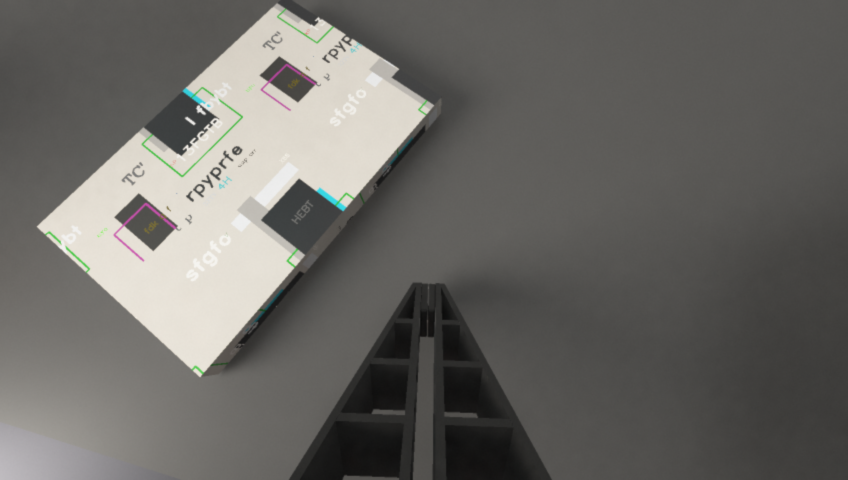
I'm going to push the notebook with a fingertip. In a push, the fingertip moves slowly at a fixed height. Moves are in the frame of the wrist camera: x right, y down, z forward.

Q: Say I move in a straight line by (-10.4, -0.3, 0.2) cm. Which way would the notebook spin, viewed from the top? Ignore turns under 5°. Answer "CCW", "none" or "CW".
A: CW

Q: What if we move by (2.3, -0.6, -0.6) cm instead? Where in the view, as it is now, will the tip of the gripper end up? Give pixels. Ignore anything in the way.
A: (495, 280)

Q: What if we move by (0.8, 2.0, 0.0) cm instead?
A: (451, 353)
